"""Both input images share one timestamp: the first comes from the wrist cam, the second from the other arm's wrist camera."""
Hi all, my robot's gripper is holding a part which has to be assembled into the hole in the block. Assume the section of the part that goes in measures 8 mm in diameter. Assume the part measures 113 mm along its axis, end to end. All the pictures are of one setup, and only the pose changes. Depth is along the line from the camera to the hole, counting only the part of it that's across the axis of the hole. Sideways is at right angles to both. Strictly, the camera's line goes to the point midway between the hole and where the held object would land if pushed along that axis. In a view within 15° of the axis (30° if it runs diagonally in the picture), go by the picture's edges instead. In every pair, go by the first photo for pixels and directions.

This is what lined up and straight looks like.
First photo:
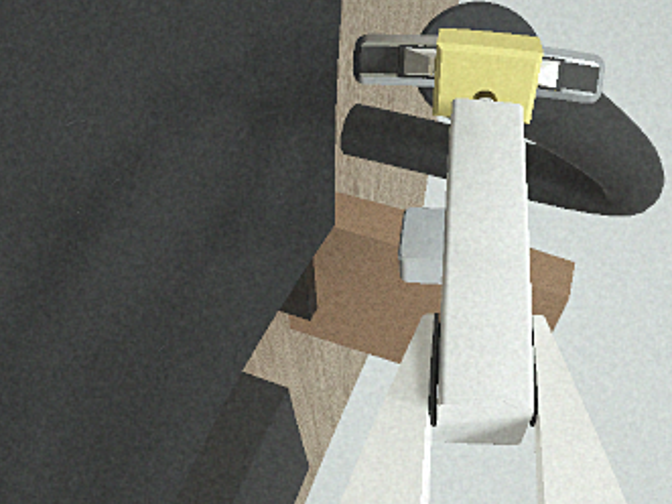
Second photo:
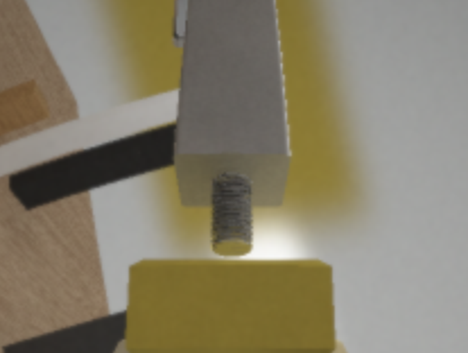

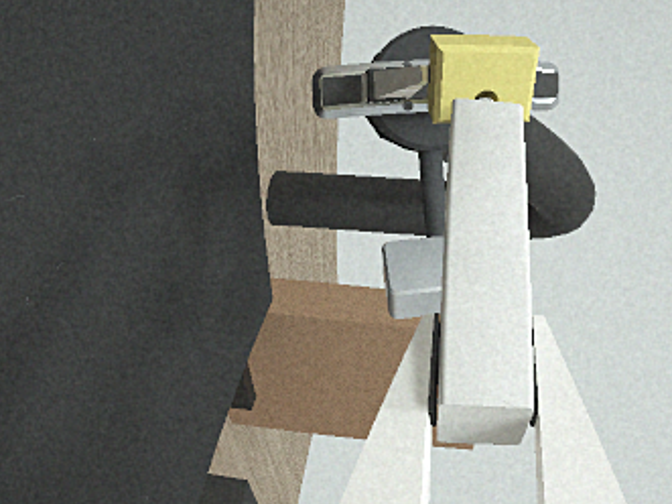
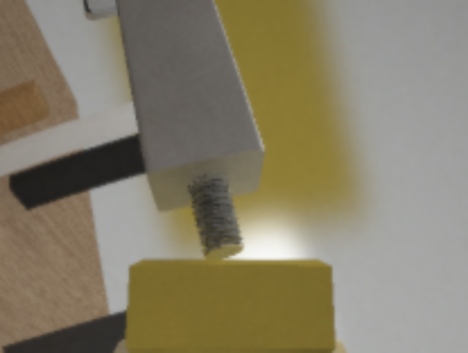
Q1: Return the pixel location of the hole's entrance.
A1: (486, 101)
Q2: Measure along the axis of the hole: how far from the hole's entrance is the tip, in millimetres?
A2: 4 mm

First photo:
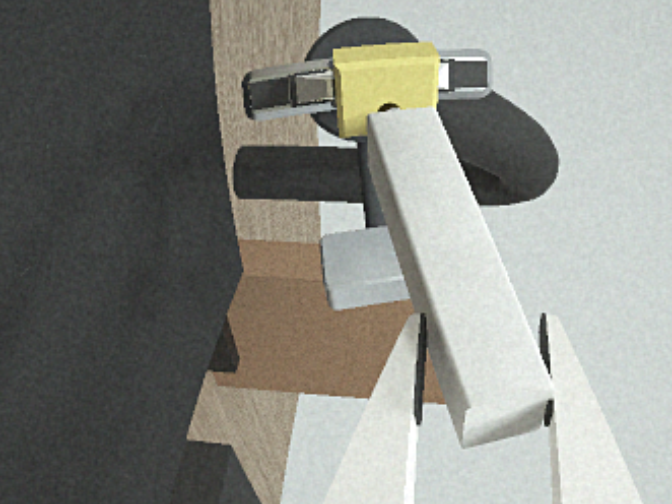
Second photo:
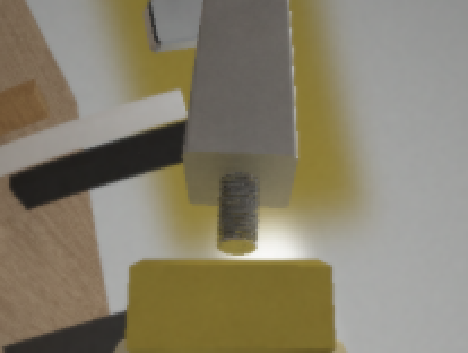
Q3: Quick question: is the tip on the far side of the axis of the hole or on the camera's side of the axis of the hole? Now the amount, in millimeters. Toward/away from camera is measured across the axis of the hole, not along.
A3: Camera's side, 1 mm
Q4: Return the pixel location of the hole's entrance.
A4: (389, 113)
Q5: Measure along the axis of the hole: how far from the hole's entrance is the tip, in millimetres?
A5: 5 mm
